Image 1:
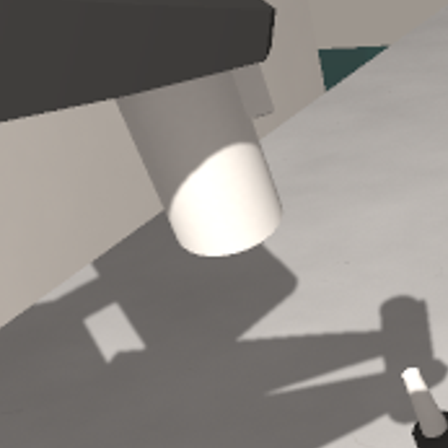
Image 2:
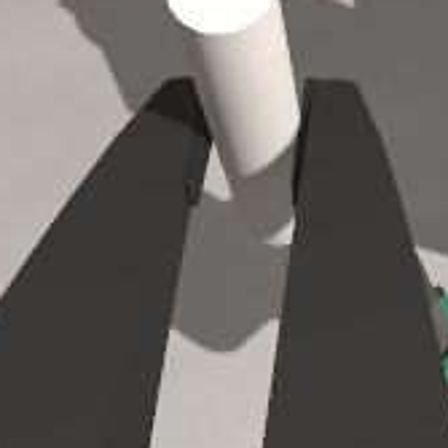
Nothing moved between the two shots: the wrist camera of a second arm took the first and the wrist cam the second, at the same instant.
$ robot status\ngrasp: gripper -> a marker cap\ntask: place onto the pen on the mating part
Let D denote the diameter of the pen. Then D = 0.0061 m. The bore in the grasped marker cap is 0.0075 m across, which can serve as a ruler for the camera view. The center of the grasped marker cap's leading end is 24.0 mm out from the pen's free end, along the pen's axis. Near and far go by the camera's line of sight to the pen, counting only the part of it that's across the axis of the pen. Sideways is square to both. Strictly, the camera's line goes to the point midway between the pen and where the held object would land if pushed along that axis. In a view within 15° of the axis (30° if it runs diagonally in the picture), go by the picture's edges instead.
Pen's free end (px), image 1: (410,373)
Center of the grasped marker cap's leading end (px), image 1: (230,222)
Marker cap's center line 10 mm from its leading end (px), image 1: (197,139)
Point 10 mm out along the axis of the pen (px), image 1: (380,306)
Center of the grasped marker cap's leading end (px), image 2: (278,210)
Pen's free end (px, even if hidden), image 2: (355,205)
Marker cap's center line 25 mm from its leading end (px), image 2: (256,129)
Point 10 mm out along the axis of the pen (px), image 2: (343,183)
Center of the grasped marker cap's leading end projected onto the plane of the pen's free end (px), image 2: (315,259)
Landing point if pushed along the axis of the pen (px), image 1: (320,391)
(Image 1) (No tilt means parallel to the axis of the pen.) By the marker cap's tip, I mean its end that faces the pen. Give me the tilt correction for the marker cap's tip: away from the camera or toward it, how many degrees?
Toward the camera, 6°
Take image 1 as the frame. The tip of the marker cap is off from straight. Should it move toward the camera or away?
toward
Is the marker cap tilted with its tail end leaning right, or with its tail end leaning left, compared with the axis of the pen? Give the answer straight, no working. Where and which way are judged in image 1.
Right
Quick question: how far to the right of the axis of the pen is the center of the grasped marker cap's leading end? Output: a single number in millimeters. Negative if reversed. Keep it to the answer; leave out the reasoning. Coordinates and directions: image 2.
-9.8
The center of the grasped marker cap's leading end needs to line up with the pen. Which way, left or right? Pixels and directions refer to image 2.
Right
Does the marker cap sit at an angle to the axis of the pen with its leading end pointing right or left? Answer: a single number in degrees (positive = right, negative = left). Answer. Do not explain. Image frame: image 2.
-8
